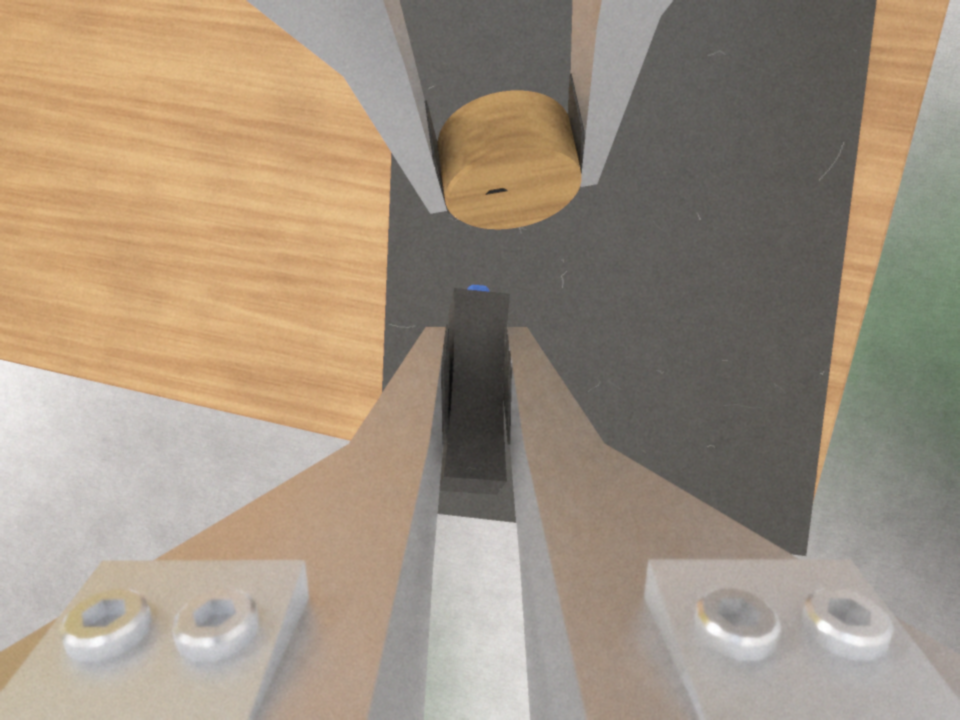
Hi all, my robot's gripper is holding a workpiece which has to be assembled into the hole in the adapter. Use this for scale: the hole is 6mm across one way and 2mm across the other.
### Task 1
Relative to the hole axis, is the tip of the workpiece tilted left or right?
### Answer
right
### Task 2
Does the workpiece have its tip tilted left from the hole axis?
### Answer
no
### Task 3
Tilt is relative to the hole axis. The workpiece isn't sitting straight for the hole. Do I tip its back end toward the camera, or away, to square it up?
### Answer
Away
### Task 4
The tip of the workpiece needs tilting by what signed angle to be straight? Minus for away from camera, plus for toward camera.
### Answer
+6°
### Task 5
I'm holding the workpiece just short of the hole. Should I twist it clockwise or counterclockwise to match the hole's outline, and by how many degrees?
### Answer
Counterclockwise, 14 degrees.
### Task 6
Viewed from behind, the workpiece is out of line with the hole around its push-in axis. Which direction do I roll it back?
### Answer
Counterclockwise
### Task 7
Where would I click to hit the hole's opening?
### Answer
(496, 191)
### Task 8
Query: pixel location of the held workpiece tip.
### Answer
(479, 286)
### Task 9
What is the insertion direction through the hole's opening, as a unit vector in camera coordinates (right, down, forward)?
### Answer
[-0.14, -0.94, 0.32]
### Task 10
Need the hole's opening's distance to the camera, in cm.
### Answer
18.3 cm
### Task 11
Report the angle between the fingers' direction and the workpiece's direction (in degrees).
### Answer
43°
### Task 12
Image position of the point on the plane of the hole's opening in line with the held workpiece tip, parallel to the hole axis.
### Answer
(465, 196)
